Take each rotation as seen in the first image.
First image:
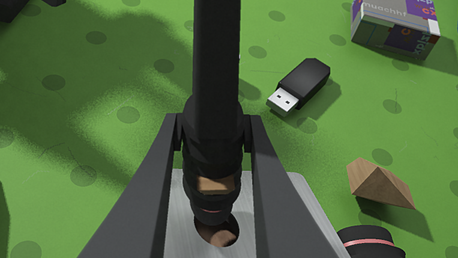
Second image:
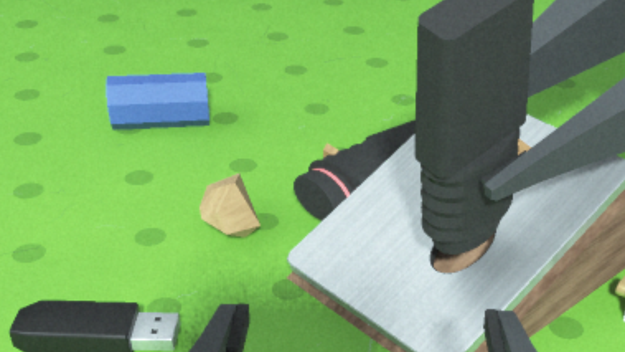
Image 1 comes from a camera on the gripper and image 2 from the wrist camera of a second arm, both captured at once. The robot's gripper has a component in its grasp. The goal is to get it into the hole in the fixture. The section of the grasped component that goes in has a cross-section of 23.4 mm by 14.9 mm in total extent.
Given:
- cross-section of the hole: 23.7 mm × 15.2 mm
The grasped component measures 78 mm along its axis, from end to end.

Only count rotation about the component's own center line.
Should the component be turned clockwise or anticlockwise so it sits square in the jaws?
Clockwise
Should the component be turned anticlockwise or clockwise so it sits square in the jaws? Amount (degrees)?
Clockwise, 4°
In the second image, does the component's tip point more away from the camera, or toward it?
Away
